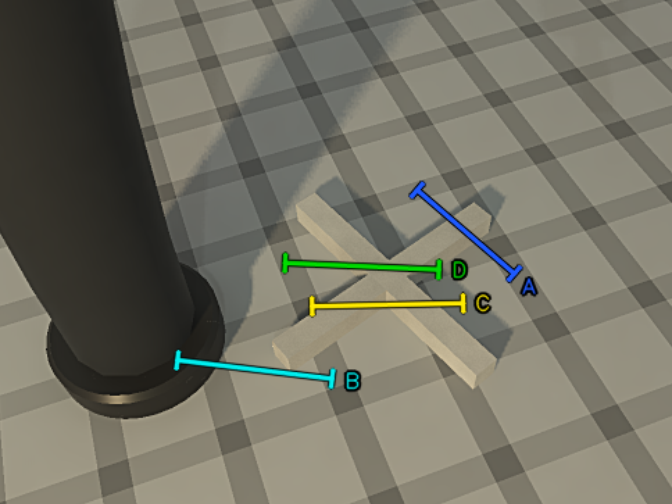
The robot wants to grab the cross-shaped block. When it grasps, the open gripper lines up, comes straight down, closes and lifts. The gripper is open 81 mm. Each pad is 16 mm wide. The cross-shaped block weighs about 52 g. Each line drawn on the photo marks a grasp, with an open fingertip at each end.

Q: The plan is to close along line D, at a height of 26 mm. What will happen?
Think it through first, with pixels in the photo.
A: Open fingertips: (285, 262) and (438, 269)
Way in: clear.
Between the pads: nothing. They close 11 mm short of it.
Answer: The fingers miss it, and close on air.
